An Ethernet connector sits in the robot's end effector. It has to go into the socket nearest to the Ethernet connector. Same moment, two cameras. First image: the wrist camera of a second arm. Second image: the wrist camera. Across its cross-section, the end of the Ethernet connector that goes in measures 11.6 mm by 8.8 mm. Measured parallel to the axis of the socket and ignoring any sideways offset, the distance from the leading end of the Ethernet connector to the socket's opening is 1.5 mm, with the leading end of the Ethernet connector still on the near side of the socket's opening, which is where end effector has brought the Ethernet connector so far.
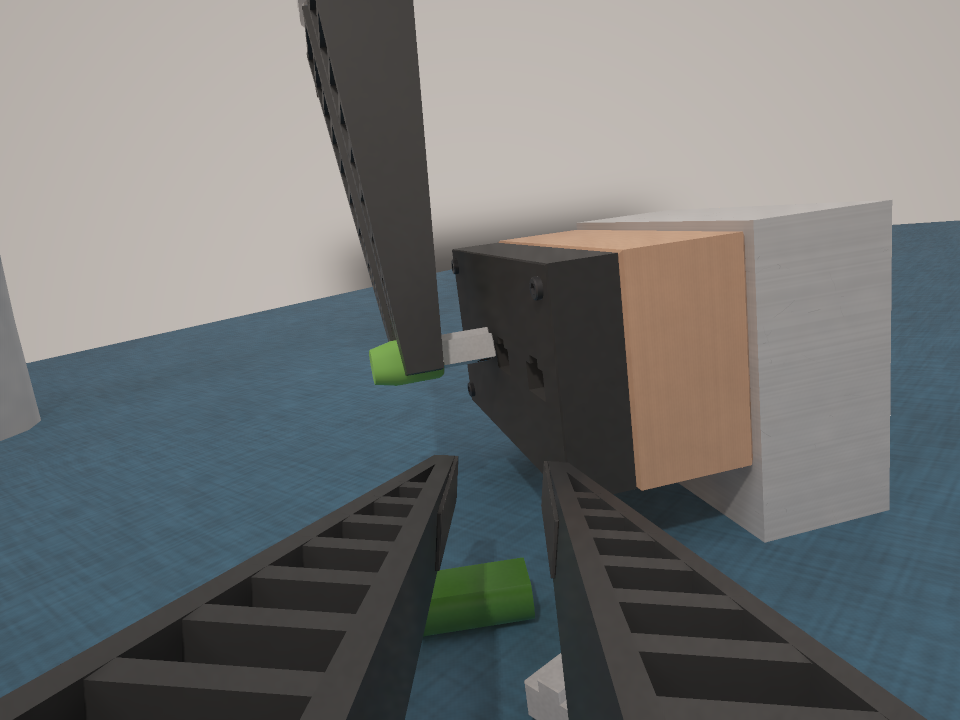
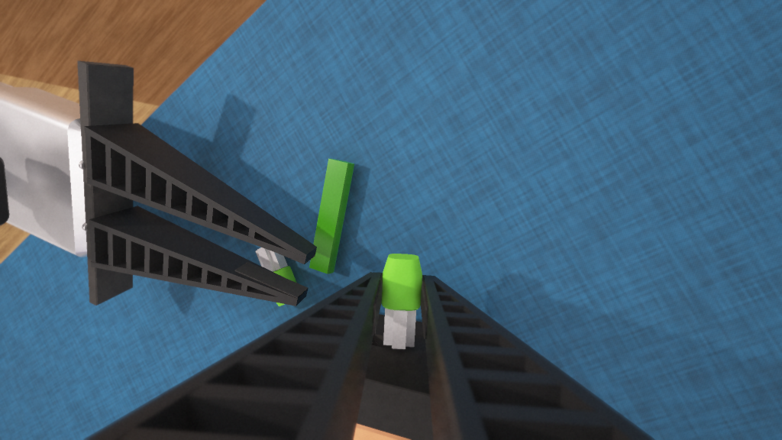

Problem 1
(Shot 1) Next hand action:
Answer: Twist the Ethernet connector 17.3° clockwise, as seen from its tail end. Move the Ethernet connector 3.9 mm down in the image and 6.6 mm toward the camera. Then slide it straight in.
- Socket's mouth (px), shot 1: (502,358)
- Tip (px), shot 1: (489,346)
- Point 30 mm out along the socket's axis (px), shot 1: (395,378)
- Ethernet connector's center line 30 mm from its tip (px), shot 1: (385,365)
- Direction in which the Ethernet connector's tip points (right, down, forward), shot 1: [0.96, -0.17, 0.21]
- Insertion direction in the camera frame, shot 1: [0.96, -0.17, 0.21]
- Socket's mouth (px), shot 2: (383,340)
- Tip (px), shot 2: (398,342)
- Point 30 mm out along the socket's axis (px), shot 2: (386,266)
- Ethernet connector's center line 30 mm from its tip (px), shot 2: (402,266)
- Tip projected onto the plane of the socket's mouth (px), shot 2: (398,346)
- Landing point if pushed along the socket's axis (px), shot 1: (494,346)
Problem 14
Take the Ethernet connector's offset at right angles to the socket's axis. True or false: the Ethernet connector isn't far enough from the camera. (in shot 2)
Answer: True
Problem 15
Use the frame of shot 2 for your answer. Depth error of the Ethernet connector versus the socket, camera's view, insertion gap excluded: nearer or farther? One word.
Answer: nearer
